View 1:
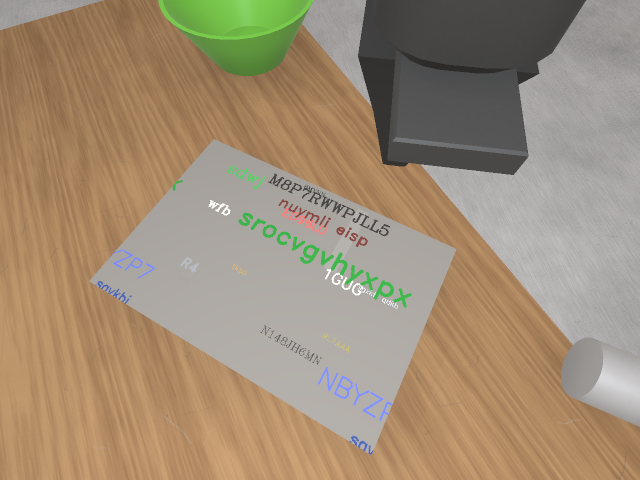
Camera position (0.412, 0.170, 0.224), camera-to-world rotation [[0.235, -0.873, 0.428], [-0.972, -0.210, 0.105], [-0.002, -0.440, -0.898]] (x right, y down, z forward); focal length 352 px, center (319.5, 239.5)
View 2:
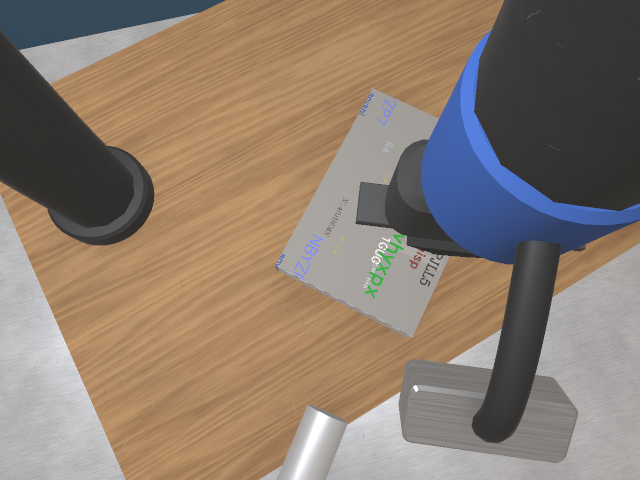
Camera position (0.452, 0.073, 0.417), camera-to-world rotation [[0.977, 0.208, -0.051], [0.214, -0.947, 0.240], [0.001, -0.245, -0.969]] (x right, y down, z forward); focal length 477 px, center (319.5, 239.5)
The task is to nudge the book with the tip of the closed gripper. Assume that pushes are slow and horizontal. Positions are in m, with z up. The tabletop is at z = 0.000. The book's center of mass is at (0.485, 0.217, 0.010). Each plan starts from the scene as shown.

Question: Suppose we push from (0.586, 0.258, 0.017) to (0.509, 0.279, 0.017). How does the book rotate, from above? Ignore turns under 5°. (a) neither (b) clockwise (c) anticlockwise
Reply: c

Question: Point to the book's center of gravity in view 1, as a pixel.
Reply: (278, 270)

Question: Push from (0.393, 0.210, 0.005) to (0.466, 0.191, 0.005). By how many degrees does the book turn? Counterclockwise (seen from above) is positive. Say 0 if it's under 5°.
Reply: 21

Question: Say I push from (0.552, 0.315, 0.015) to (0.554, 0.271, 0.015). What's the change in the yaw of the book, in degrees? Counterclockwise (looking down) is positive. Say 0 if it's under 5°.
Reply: -10

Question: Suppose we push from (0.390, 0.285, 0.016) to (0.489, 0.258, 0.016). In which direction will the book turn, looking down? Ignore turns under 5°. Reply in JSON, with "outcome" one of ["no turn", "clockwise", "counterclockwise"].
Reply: {"outcome": "clockwise"}

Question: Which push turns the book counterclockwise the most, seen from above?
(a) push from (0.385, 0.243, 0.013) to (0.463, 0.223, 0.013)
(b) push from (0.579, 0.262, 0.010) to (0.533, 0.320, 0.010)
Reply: (b)

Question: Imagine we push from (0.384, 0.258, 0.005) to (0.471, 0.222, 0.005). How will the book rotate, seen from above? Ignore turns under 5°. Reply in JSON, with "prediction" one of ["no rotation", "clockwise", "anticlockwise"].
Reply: {"prediction": "no rotation"}
